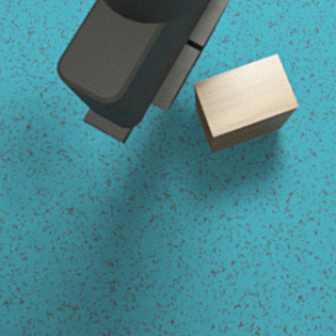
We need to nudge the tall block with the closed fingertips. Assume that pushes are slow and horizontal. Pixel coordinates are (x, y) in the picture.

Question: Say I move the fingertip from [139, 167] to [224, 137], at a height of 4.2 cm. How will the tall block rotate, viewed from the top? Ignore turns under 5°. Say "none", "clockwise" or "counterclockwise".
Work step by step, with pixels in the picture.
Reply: In the picture, it goes mostly right.
The center of mass is at [241, 108].
The push's line passes below the center of mass.
Pushing right, below the center of mass, turns it counterclockwise.
Answer: counterclockwise
